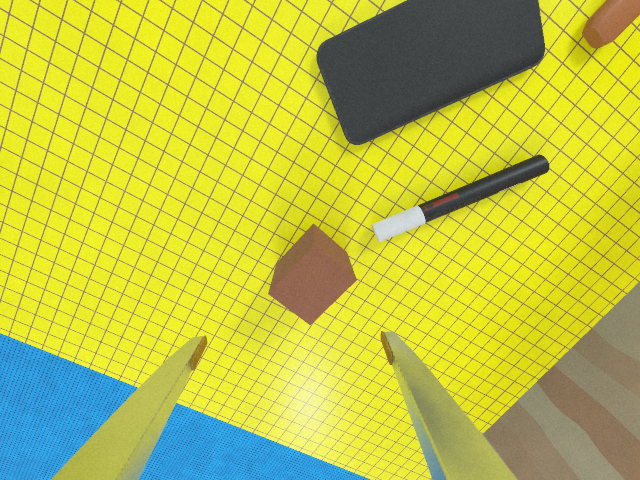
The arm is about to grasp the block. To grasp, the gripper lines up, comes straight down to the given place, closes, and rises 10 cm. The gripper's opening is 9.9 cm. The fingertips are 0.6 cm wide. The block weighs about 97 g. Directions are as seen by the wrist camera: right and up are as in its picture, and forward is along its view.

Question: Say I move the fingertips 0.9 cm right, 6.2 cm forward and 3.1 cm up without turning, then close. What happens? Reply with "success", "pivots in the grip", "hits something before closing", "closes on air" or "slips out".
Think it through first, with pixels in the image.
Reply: Open fingertips: (250, 272) and (375, 269)
Their height above the table: 2.8 cm
Way in: clear.
The fingers overlap it by 2.7 cm from their tips.
Width at the pads: 5.3 cm
Once gripped, the pads press on it about 25° from head-on.
Weight: about 97 g
Center of mass: (312, 270), 0.1 cm horizontally from the middle of where it's gripped
The pads can hold that.
Answer: success
